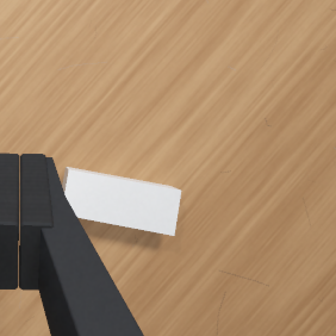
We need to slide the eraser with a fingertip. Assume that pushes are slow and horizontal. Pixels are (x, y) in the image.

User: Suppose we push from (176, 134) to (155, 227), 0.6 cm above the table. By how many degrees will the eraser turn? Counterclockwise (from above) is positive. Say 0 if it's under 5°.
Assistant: -57
